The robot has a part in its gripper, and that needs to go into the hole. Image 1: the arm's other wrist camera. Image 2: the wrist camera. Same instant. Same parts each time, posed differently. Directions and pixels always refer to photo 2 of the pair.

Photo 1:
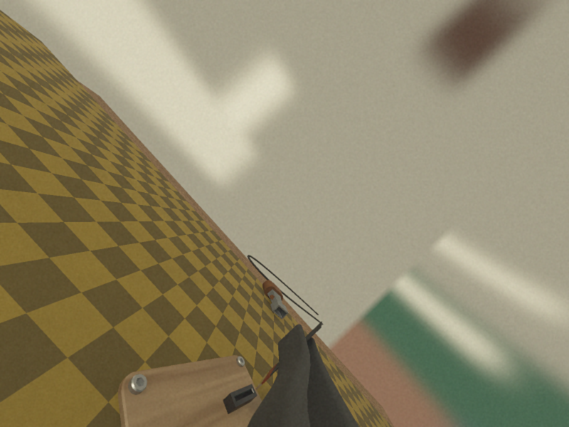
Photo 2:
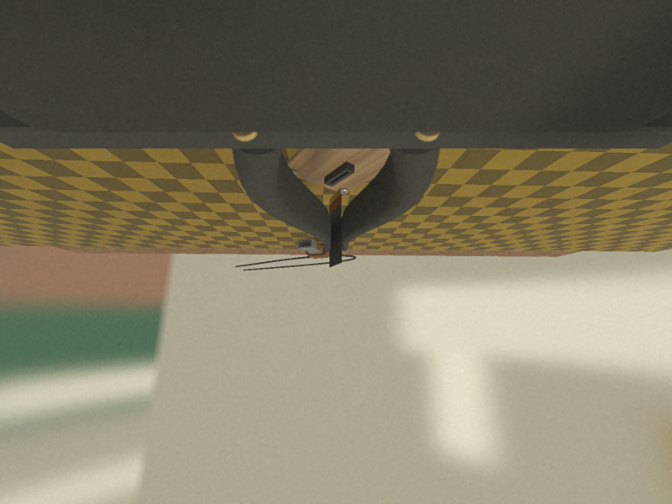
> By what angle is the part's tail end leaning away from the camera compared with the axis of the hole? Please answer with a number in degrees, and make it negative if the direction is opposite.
0

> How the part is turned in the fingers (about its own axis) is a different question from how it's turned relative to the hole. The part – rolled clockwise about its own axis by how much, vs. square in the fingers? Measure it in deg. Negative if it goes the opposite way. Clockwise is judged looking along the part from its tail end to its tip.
23

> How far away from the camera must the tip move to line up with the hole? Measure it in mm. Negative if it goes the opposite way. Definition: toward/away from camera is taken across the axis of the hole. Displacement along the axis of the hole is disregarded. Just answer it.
-1.5

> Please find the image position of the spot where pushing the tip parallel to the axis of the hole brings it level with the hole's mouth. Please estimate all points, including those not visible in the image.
(335, 179)

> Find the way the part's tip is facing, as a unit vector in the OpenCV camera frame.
[0.00, -0.98, 0.22]

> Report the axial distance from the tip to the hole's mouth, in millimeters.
9.9 mm

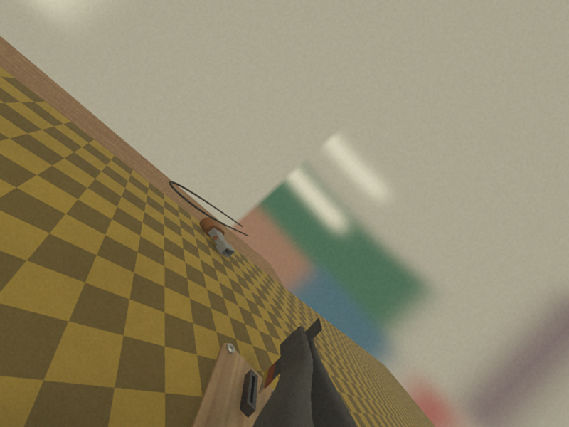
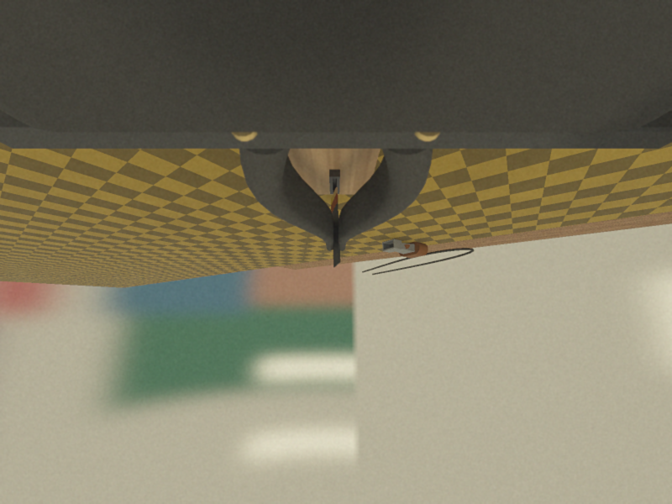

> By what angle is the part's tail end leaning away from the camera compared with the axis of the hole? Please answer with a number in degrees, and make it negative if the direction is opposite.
0

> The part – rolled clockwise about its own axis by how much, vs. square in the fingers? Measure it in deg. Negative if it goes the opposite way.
12

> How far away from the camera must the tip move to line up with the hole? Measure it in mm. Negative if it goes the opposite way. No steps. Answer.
1.9

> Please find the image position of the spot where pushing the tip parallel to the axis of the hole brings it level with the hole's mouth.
(334, 184)

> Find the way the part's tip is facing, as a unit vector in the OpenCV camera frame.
[-0.04, -0.97, 0.23]

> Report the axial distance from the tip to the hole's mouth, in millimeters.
6.5 mm

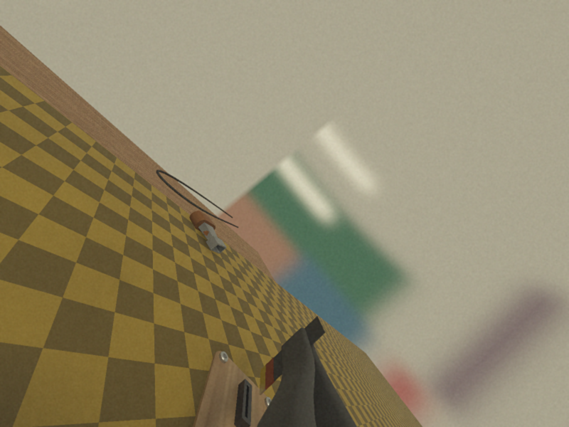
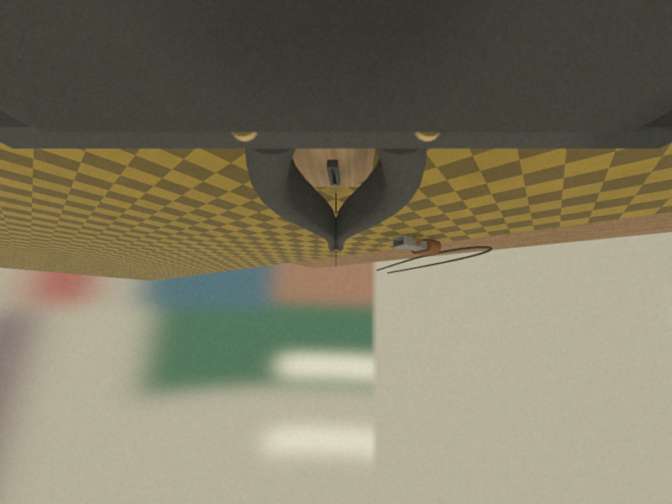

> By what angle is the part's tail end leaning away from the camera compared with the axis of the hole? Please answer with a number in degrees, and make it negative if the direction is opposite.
0

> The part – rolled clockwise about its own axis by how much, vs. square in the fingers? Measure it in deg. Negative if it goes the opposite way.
0

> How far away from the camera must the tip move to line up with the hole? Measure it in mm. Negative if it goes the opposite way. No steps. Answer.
-1.8

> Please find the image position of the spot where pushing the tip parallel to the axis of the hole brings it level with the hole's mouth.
(336, 178)

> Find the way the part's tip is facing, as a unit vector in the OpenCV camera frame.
[0.00, -0.98, 0.22]

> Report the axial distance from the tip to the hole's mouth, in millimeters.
10.6 mm

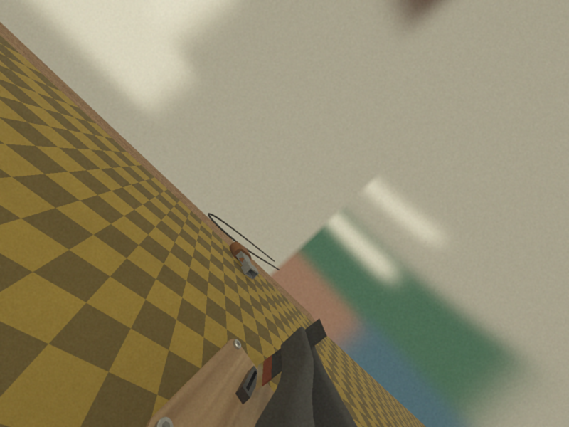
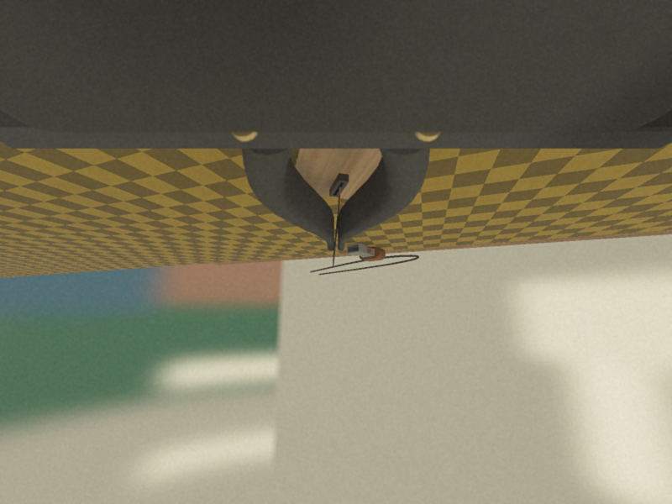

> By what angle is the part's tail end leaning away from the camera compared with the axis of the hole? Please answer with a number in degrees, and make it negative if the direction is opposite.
-2

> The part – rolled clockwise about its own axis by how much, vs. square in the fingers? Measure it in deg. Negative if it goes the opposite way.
0

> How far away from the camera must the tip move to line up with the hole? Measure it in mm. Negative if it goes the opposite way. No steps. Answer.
3.5

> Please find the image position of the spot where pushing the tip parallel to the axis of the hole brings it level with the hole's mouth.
(340, 186)

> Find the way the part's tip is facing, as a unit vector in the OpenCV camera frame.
[0.09, -0.96, 0.25]

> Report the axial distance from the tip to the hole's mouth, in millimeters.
5.1 mm
